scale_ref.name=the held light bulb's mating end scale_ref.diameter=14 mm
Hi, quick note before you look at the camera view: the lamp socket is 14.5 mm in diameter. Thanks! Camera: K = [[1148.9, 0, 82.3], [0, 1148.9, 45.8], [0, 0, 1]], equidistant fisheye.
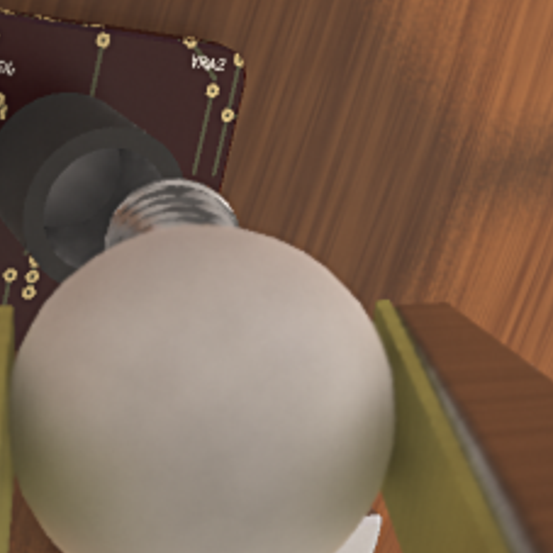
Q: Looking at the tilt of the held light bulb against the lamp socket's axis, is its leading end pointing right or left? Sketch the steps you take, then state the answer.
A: Leading end at (172, 237)
30 mm back along its center line: (199, 404)
If it were straight, that would be at (324, 368)
The difference has a component of 115.6 px left
At about 11.31 px/mm, that's 115.6 / 11.31 = 10.2 mm
Its rear end leans asin(10.2 / 30) = 20° that way, so its leading end points right
=> right
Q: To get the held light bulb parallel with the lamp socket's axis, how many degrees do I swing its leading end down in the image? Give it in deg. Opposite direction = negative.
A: 4
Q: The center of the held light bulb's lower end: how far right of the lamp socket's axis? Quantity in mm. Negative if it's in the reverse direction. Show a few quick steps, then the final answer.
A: Leading end at (172, 237), lamp socket at (106, 211)
Gap along the axis ≈ 10.8 mm
Pushed straight in, it lands at (132, 202)
Its miss has a component of 26.3 px right
Scale that way ≈ 8.53 px/mm
Offset = 26.3 / 8.53 = 3.1 mm
=> 3.1
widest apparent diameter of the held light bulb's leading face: 131 px
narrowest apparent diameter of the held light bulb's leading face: 116 px
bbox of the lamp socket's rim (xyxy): [43, 147, 166, 271]
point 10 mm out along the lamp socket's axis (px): (141, 244)
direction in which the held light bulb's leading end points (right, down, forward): [0.00, -0.29, 0.96]
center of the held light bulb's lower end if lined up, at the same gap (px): (144, 246)
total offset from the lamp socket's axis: 3.1 mm
